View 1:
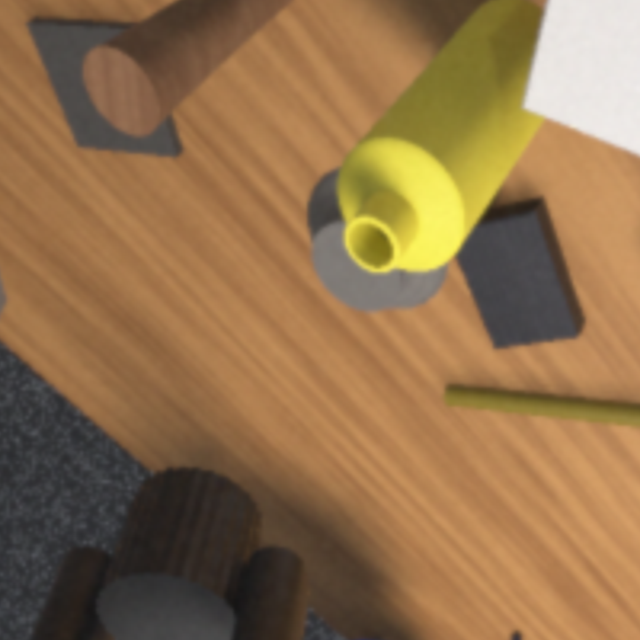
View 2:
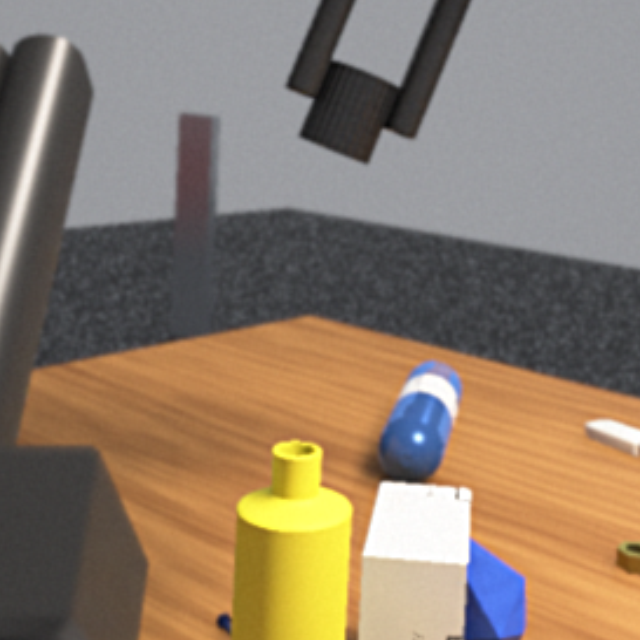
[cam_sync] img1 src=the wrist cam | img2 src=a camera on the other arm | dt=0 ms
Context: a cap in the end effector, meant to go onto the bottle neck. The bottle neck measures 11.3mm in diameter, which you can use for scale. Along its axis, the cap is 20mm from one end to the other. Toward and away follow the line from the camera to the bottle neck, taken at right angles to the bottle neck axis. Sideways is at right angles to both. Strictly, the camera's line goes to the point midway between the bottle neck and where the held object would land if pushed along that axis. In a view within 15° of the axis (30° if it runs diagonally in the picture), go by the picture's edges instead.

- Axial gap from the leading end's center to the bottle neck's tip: 71.2 mm
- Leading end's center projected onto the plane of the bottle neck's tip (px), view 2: [318, 449]
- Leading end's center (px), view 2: [332, 151]
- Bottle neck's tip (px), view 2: [297, 449]
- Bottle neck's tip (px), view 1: [371, 245]
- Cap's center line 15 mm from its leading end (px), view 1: [176, 593]
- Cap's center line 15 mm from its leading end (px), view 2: [357, 91]
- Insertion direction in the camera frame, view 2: [-0.05, 1.00, 0.05]
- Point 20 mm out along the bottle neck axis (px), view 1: [324, 305]
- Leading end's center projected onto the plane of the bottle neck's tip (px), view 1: [395, 249]
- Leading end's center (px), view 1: [199, 514]
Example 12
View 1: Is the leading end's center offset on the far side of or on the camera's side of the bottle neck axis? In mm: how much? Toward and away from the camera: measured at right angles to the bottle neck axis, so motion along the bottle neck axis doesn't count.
Camera's side, 3.2 mm
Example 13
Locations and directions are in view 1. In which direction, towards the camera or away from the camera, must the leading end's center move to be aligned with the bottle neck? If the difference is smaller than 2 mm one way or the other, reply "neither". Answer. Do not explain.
Away
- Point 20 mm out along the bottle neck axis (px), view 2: [301, 366]
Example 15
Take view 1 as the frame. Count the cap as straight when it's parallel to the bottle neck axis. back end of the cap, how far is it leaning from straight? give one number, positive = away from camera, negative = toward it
-15.2°
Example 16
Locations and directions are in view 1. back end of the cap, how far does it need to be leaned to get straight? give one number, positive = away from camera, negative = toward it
+15.2°
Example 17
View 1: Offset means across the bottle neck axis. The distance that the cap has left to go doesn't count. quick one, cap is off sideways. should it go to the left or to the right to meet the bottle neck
to the left
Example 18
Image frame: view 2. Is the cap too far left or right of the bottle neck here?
right
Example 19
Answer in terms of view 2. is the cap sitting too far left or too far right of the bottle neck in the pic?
too far right
